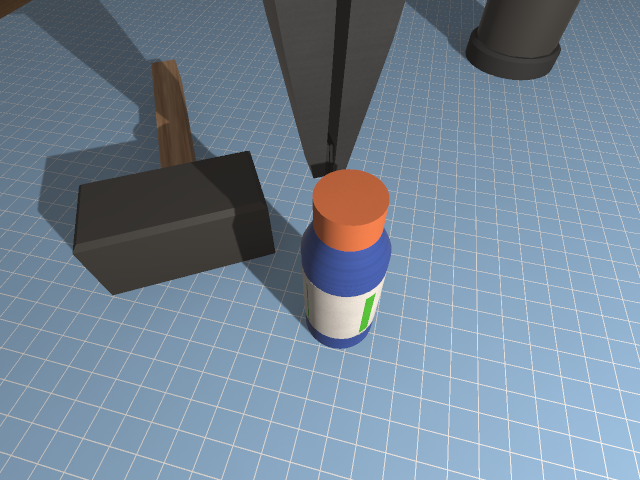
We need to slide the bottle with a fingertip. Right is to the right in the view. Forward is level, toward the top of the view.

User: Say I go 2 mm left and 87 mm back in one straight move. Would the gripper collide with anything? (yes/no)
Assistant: yes
